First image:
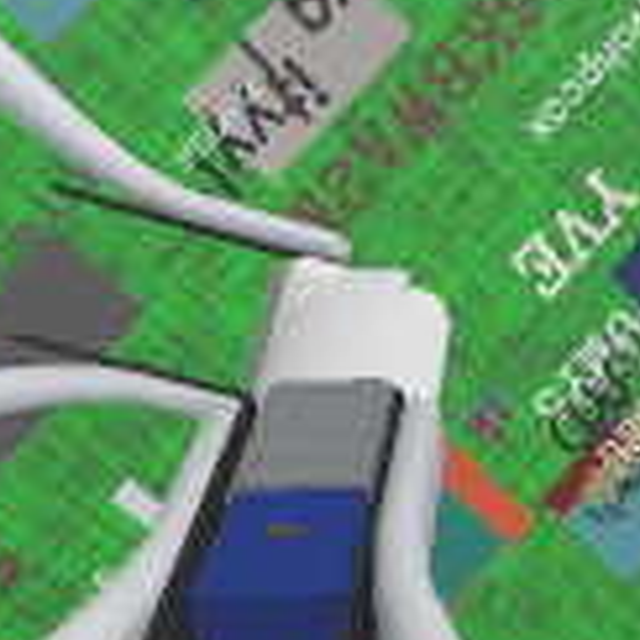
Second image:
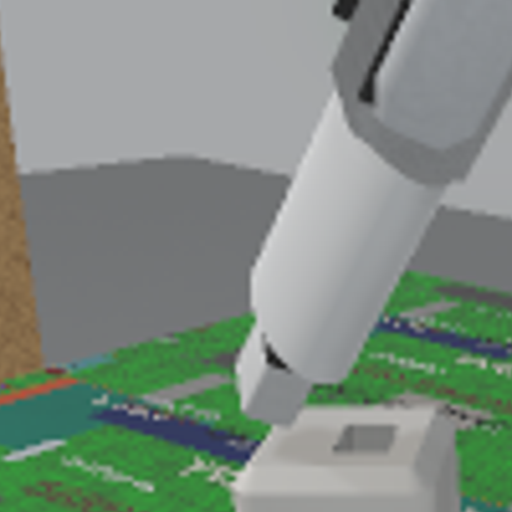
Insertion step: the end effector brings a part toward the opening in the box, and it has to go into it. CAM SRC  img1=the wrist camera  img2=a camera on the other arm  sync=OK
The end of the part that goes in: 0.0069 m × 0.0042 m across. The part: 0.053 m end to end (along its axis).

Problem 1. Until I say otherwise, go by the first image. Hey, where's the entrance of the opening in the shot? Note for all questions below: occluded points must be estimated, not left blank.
(346, 362)

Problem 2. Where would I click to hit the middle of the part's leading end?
(376, 287)

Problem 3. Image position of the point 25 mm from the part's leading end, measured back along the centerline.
(338, 419)

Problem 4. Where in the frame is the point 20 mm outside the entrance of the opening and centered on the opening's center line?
(384, 373)

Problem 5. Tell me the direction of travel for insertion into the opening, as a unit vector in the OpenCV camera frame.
[-0.34, -0.10, 0.94]

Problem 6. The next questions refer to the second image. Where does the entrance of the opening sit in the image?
(367, 437)

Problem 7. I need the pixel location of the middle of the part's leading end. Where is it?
(262, 397)

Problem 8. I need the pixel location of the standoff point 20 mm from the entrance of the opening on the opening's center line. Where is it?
(342, 183)

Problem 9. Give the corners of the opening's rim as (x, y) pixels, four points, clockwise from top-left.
(348, 423), (400, 423), (386, 453), (331, 453)

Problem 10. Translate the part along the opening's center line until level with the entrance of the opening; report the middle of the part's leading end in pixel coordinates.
(268, 435)

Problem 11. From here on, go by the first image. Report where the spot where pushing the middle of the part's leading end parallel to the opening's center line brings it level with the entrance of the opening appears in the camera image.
(370, 288)

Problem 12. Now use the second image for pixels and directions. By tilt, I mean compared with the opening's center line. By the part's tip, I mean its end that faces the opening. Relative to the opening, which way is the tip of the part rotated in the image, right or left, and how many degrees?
Left, 28 degrees

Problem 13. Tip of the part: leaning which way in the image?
Left

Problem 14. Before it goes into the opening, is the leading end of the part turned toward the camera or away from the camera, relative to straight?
away

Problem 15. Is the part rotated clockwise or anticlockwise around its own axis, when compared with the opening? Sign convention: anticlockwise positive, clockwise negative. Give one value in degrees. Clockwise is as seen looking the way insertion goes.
22

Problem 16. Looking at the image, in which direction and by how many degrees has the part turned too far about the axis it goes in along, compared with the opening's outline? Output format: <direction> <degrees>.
counterclockwise 22

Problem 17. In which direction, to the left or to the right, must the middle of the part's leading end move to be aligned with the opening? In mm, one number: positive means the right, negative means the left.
7.9

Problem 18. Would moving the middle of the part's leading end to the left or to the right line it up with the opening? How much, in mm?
Right, 7.9 mm

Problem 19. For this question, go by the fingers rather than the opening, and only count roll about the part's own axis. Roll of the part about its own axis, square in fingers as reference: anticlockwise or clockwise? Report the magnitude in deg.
0°

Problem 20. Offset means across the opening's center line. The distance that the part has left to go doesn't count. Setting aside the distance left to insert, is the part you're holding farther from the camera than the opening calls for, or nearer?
Farther

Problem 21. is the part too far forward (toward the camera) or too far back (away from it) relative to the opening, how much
too far back, 2.5 mm

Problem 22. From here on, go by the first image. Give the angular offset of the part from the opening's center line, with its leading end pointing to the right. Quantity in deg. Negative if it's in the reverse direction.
18
